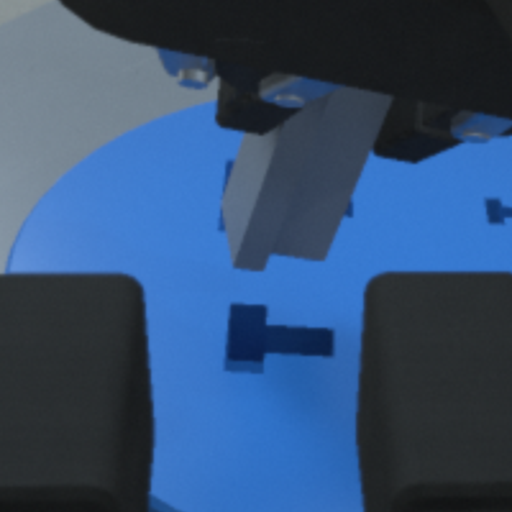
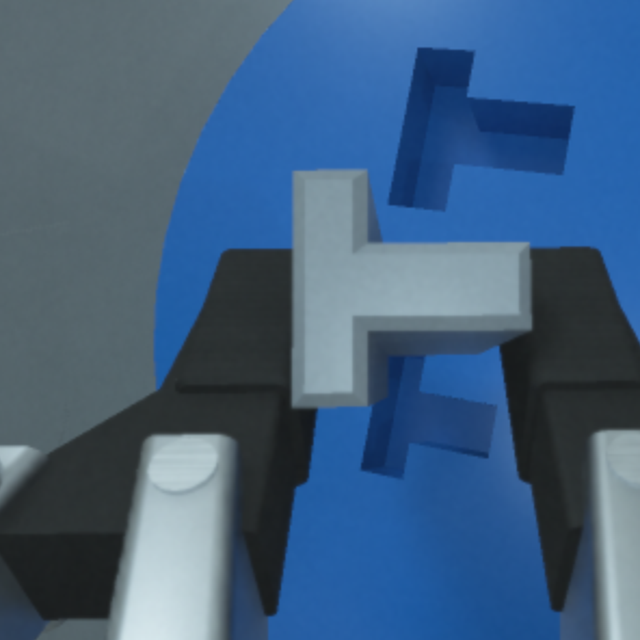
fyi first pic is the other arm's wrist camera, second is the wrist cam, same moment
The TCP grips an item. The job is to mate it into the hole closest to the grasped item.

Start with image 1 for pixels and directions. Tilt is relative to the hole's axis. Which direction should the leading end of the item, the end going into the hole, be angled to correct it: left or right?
right
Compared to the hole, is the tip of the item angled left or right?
Left.
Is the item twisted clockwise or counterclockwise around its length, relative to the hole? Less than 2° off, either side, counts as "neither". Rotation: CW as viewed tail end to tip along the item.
Counterclockwise
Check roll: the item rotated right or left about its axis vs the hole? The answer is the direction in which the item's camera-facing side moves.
Right
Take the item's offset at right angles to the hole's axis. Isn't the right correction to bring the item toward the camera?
Yes
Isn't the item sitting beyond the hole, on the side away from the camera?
Yes
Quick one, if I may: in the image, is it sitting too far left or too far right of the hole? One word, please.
left
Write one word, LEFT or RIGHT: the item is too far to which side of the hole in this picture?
LEFT
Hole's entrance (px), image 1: (280, 339)
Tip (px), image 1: (272, 246)
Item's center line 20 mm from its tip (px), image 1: (305, 161)
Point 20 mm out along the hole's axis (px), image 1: (286, 254)
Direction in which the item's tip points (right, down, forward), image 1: [-0.30, 0.69, 0.66]
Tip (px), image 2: (412, 331)
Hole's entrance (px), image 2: (431, 420)
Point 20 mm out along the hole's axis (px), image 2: (399, 418)
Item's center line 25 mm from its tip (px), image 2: (412, 315)
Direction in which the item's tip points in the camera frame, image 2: [-0.02, 0.08, 1.00]
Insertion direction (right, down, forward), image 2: [0.22, 0.13, 0.97]
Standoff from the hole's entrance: 12.4 mm
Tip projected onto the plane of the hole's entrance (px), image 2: (430, 341)
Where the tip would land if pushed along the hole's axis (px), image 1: (269, 297)
